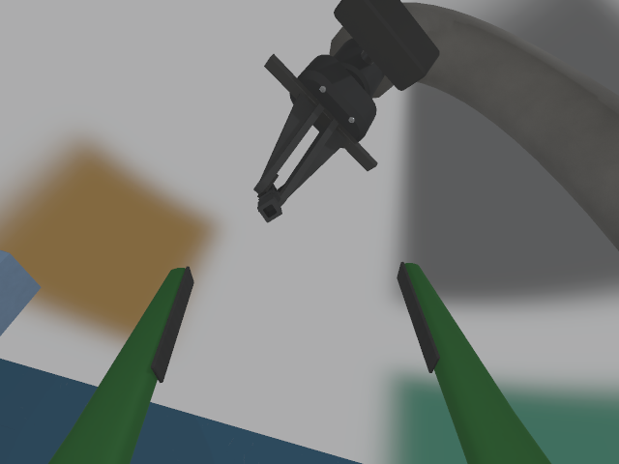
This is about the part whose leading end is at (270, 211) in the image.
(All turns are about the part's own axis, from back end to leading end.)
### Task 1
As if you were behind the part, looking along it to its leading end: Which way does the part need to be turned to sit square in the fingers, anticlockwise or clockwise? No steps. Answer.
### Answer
Clockwise
